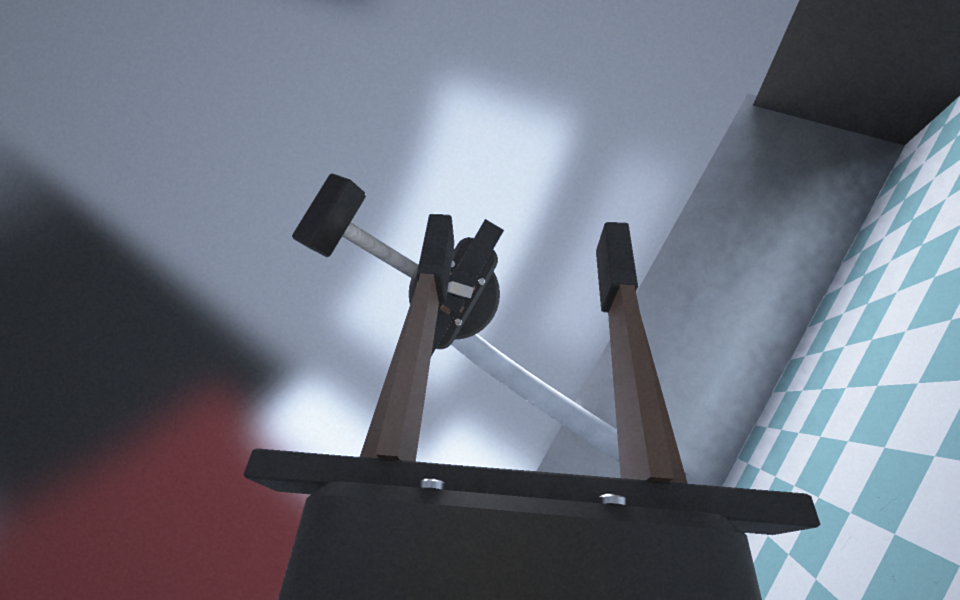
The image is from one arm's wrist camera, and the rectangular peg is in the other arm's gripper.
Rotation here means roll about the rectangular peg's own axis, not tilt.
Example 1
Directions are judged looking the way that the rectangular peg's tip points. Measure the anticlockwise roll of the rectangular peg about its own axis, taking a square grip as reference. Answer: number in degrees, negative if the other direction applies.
-13
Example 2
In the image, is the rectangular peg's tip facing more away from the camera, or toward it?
Toward
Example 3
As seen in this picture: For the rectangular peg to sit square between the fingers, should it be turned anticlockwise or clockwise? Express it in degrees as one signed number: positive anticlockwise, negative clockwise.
-13
